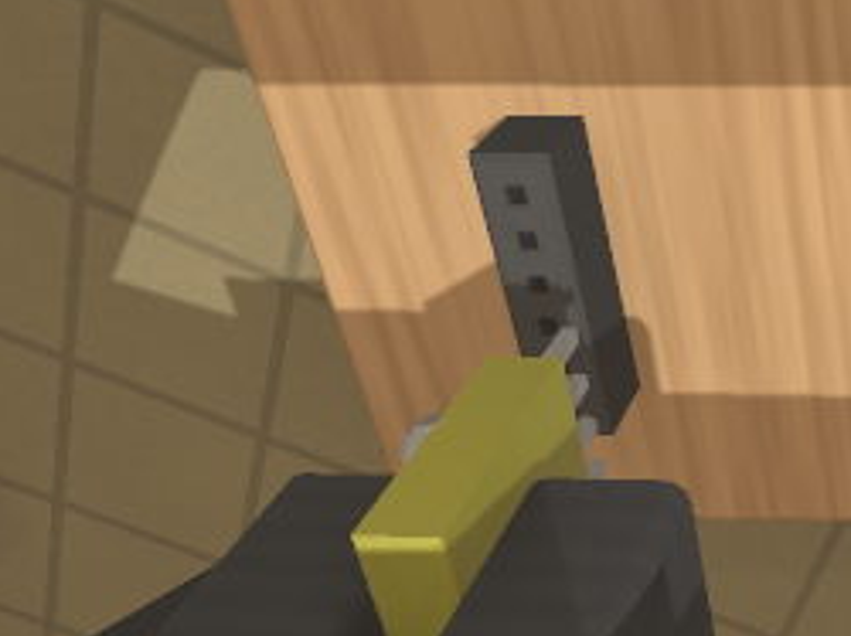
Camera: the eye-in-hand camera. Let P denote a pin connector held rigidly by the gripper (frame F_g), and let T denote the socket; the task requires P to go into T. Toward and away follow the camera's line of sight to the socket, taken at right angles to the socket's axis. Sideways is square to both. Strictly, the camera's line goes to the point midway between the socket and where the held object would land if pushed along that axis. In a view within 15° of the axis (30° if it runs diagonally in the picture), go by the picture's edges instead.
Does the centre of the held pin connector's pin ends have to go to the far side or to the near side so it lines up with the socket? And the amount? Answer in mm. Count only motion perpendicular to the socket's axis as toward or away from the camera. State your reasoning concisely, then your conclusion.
Tip at (594, 444), socket at (542, 306)
Gap along the axis ≈ 8.4 mm
Pushed straight in, it lands at (635, 371)
Its miss has a component of 3.2 px to the far side
Scale that way ≈ 14.74 px/mm
Offset = 3.2 / 14.74 = 0.2 mm
So: Near side, 0.2 mm
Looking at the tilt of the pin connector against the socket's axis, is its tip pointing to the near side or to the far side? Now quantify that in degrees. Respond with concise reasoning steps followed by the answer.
Tip at (594, 444)
10 mm back along its center line: (534, 549)
If it were straight, that would be at (534, 551)
The difference has a component of 1.5 px to the near side
At about 16.1 px/mm, that's 1.5 / 16.1 = 0.1 mm
Its tail end leans asin(0.1 / 10) = 1° that way, so its tip points to the far side
So: Far side, 1°
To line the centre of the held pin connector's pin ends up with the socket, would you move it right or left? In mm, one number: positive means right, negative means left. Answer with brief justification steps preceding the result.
Tip at (594, 444), socket at (542, 306)
Gap along the axis ≈ 8.4 mm
Pushed straight in, it lands at (635, 371)
Its miss has a component of 113.2 px right
Scale that way ≈ 18.64 px/mm
Offset = 113.2 / 18.64 = 6.1 mm
So: -6.1
